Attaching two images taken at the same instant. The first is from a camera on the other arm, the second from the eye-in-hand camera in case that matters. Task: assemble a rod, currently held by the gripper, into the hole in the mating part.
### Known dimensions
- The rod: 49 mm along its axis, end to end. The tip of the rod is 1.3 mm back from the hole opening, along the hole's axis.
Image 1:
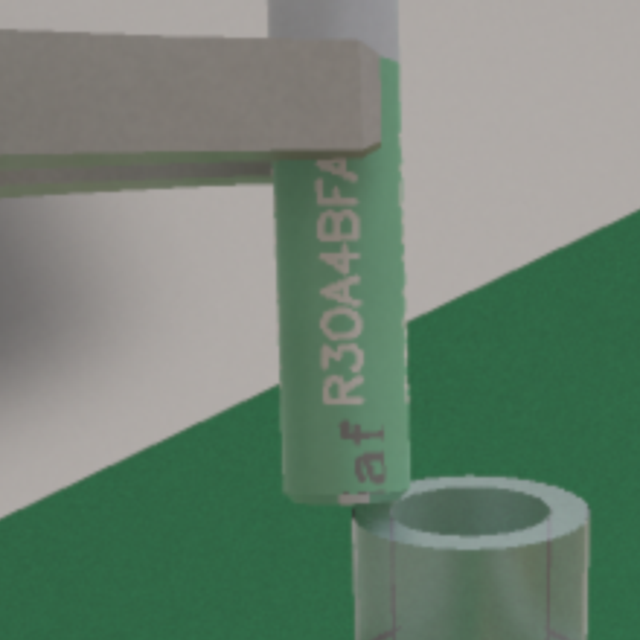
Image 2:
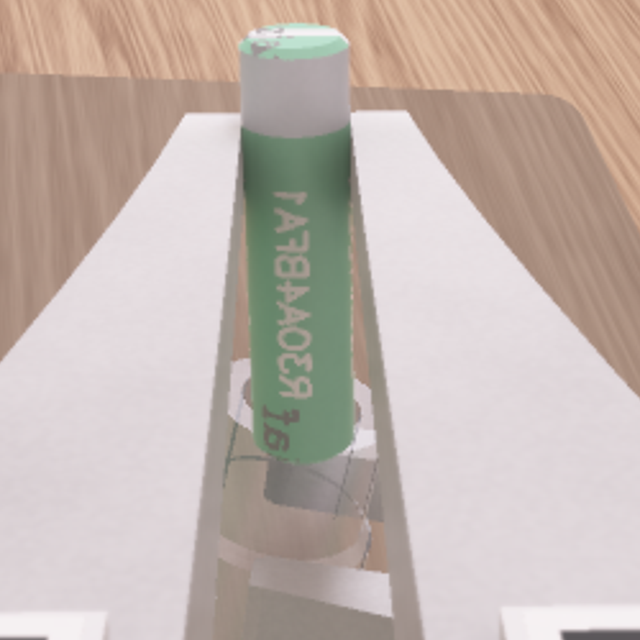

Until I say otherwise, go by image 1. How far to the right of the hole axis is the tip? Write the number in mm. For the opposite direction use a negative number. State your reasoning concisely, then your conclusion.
Tip at (347, 500), hole at (470, 510)
Gap along the axis ≈ 1.3 mm
Pushed straight in, it lands at (347, 513)
Its miss has a component of 122.7 px to the left
Scale that way ≈ 10.68 px/mm
Offset = 122.7 / 10.68 = 11.5 mm
Final answer: -11.5
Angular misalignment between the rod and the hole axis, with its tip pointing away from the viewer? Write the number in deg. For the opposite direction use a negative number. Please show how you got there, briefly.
If it were straight, the rod would be seen about 73° from end-on
It's seen about 86° from end-on
Its back end leans 86 - 73 = 13° away from the viewer, so its tip points toward the viewer
Final answer: -13
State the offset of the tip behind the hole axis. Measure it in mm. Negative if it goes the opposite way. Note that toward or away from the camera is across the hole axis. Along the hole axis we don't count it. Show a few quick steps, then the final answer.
Image 1: tip at (347, 500), hole at (470, 510)
Image 2: tip at (303, 441), hole at (302, 401)
Let g be the gap along the axis, d the offset away from image 1's camera, and s the offset to the right in image 1
s ≈ -11.5 mm
In image 1 it looks 1.0 mm out along the axis: 0.95 g + 0.31 d + 0.01 s = 1.0
In image 2 it looks 1.3 mm across the axis (right is positive): -1.0 d - 0.09 s = 1.3
Solving: g = 1.3 mm, d = -0.3 mm
Final answer: -0.3
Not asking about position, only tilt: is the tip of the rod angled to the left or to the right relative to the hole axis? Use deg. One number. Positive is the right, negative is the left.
1
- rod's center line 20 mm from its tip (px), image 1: (340, 283)
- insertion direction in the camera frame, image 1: [0.01, 0.94, 0.34]
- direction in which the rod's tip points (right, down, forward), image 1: [0.02, 0.99, 0.11]
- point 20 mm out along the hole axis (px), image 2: (336, 255)
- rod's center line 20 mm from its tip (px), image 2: (299, 283)
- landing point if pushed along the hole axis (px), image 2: (301, 450)
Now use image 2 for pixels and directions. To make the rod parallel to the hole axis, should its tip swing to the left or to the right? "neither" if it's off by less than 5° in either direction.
left
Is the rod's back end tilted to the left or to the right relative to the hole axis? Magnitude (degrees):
13° left
